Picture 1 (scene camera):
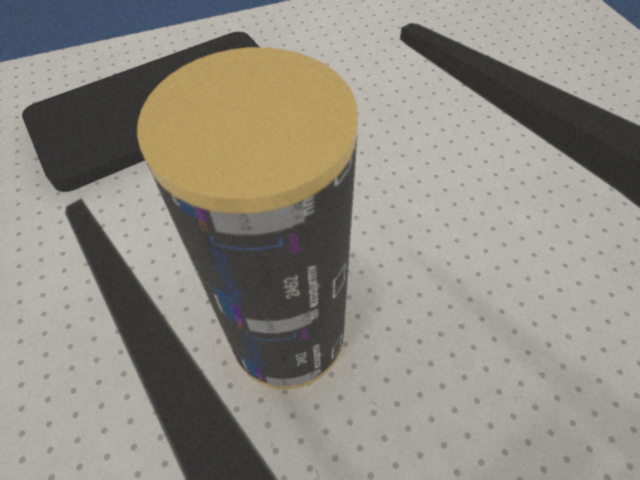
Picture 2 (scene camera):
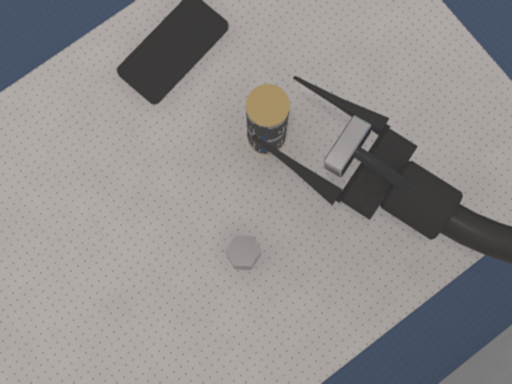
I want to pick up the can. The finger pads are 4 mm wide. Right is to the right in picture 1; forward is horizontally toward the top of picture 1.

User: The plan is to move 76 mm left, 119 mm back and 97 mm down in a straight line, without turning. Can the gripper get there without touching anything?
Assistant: No.
